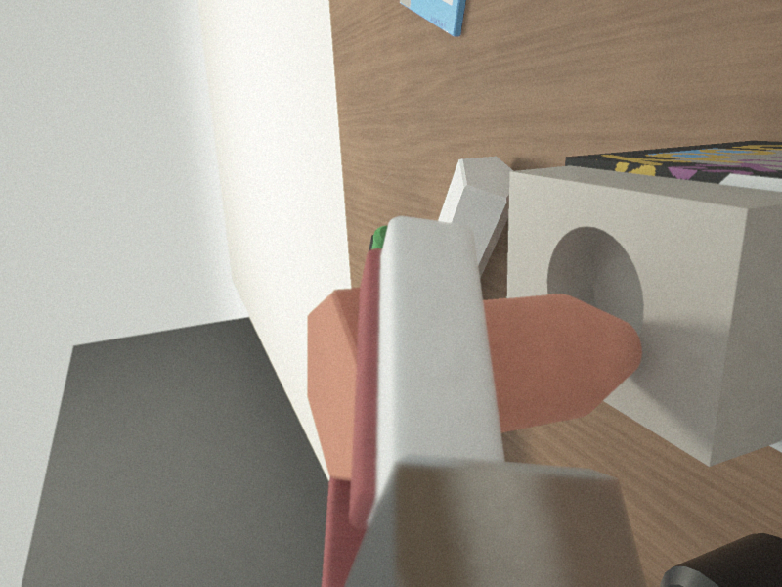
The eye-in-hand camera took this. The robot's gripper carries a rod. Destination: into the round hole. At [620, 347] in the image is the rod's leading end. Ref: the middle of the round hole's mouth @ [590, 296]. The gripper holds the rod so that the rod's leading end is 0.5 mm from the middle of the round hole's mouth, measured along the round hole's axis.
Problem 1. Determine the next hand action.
Swing the rod's rear end 4° down in the image and 3° away from the camera, pivoting on its leading end. Move the rod 9 mm up in the image and 5 mm away from the camera. Then guide it straight in.
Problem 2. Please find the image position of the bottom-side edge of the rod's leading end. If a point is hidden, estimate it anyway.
[625, 375]
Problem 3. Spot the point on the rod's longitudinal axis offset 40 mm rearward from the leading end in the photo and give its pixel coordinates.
[392, 379]
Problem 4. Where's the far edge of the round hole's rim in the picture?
[550, 307]
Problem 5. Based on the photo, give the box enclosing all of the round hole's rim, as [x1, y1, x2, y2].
[547, 226, 643, 365]
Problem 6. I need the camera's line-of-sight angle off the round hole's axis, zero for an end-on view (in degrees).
51°
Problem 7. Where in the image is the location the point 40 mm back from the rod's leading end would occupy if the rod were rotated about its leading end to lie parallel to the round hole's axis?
[391, 401]
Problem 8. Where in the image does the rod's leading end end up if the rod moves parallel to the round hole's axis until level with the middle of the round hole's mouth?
[622, 346]
